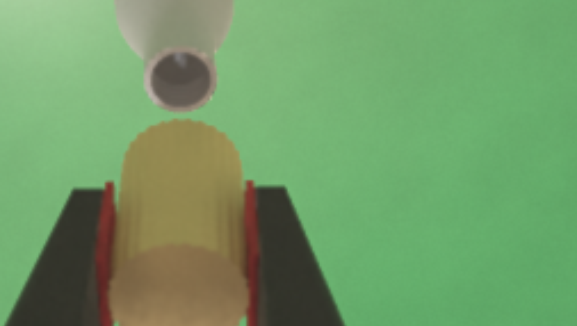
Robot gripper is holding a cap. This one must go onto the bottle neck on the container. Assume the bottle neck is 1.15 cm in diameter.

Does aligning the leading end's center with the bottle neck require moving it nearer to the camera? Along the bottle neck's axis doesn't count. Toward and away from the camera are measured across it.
yes

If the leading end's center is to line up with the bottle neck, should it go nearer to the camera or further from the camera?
nearer

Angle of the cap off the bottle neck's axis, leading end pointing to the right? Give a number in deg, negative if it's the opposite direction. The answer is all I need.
3.3

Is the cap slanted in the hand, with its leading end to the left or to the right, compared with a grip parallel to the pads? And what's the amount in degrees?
0.0 degrees

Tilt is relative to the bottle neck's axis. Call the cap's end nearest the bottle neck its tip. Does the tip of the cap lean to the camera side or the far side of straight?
It leans to the camera side, by 5.7°.

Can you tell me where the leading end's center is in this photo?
[182, 169]

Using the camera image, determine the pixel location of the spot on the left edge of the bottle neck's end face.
[143, 83]

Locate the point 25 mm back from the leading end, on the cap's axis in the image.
[179, 284]

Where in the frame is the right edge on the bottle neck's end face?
[217, 77]

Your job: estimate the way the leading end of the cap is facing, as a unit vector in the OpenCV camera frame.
[-0.05, -0.51, 0.86]

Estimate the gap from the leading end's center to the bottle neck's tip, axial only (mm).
12.9 mm

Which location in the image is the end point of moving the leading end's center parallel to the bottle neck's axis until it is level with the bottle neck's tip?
[179, 129]
